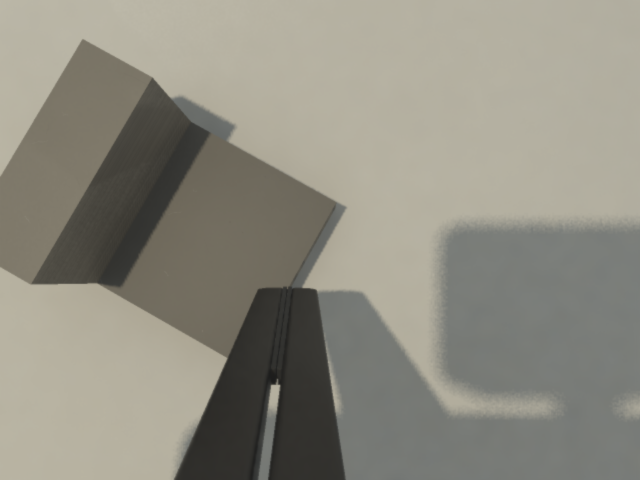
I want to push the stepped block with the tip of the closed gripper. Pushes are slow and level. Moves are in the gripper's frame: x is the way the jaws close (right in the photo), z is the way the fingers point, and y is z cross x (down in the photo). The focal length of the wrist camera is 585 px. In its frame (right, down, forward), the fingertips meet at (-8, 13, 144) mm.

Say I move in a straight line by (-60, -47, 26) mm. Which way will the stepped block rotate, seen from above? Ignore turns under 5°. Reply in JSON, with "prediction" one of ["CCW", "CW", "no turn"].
{"prediction": "CCW"}

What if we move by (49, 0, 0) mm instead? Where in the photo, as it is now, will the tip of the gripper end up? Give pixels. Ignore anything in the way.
(486, 295)

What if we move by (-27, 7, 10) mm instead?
(190, 298)

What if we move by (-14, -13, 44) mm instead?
(250, 184)

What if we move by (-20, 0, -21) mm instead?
(188, 340)

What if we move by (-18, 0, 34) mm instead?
(236, 236)
